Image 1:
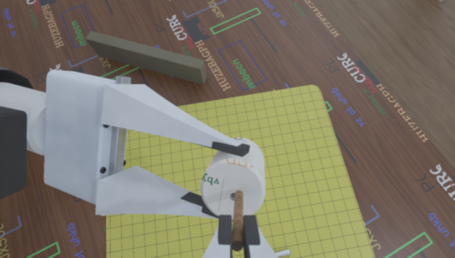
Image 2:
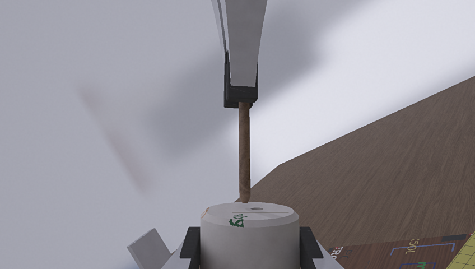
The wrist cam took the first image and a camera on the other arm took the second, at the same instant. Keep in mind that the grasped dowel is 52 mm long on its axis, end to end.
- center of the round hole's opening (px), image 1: (234, 196)
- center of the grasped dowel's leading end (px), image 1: (239, 191)
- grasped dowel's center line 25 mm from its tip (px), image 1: (238, 212)
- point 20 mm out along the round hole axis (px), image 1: (230, 213)
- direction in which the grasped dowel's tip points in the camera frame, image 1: [0.06, -0.19, 0.98]
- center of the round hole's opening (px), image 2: (257, 208)
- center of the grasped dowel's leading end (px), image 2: (245, 203)
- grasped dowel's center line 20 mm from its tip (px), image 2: (244, 154)
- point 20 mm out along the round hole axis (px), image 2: (256, 158)
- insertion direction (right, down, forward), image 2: [0.00, 1.00, -0.06]
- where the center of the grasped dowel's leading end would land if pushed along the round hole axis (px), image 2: (245, 207)
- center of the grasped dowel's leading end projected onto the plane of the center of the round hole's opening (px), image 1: (239, 190)

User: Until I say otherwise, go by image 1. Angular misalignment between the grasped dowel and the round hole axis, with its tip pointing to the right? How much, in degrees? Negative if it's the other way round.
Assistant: -3

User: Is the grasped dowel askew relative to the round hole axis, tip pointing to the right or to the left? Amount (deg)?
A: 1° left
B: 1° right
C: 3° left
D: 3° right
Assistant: C

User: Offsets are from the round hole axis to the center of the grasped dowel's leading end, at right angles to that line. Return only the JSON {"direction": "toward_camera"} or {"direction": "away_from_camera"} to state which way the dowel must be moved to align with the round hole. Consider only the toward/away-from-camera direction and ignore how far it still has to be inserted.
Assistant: {"direction": "away_from_camera"}

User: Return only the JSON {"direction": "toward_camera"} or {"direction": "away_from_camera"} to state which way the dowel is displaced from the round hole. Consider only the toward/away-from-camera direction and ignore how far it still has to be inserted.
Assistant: {"direction": "toward_camera"}

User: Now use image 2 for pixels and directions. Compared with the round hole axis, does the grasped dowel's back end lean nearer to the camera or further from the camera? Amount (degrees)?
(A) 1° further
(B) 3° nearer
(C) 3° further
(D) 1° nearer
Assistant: C

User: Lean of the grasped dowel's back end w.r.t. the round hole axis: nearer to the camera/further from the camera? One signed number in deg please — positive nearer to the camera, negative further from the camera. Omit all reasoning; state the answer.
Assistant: -3
